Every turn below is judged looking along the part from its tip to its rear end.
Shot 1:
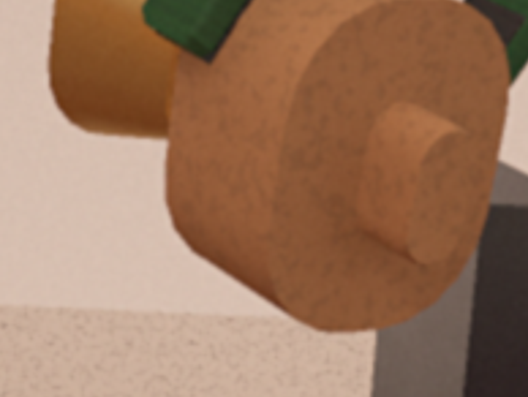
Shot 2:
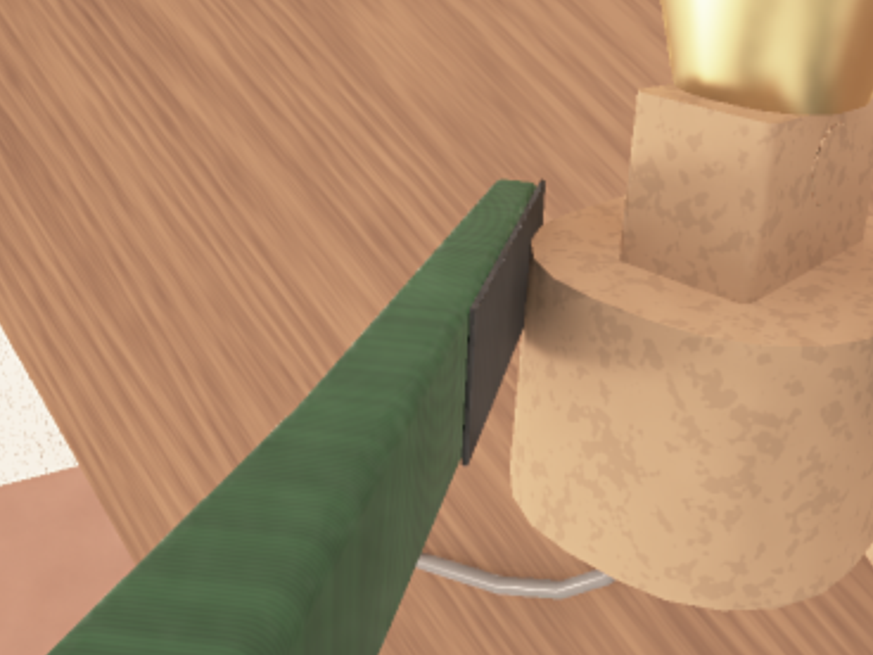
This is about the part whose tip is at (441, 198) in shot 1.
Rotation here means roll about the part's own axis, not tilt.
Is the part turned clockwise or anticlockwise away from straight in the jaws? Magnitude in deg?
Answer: Anticlockwise, 32 degrees
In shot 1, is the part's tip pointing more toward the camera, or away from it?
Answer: Toward
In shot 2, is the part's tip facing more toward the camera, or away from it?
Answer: Away
